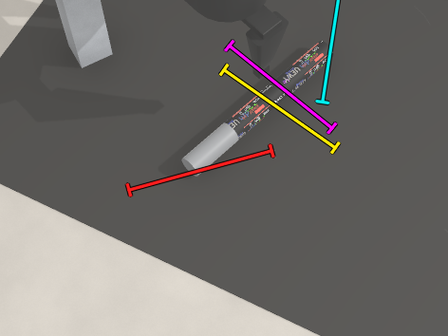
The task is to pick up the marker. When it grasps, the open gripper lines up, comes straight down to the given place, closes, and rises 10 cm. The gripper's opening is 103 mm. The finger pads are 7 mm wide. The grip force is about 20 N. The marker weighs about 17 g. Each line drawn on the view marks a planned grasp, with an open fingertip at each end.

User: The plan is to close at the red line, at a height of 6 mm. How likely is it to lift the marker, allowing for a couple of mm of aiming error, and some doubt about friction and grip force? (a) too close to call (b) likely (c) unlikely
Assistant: c
